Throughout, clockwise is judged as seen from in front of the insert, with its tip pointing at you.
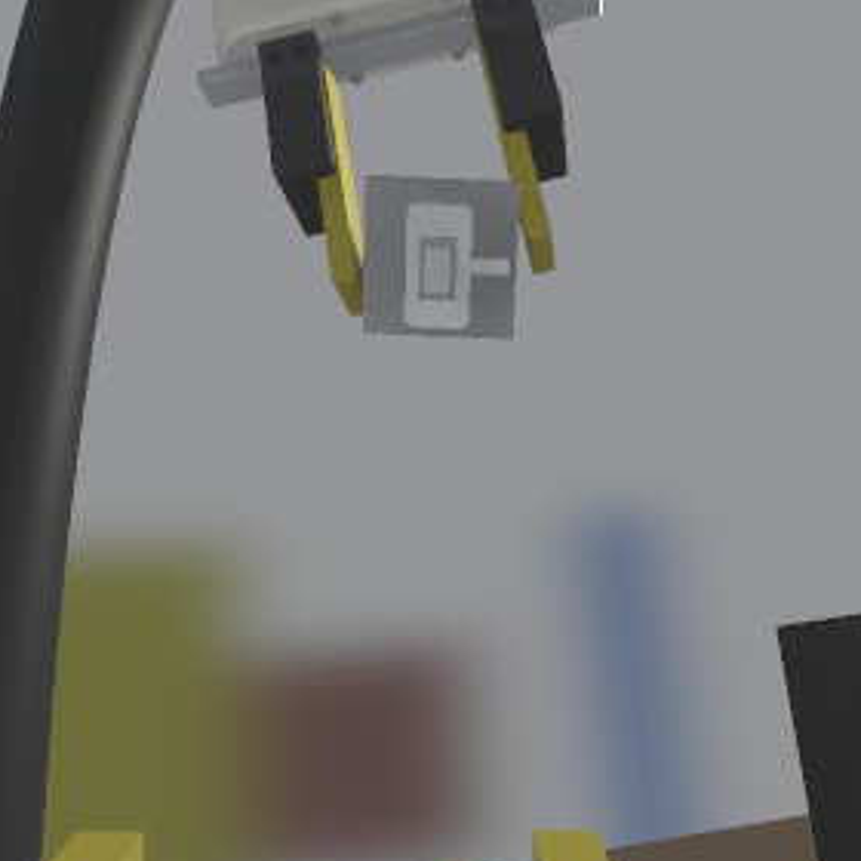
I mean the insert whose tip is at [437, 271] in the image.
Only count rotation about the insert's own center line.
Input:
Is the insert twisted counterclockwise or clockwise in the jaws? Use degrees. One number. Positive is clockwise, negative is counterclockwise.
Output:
15

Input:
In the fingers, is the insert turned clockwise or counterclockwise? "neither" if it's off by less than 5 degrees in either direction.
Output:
clockwise
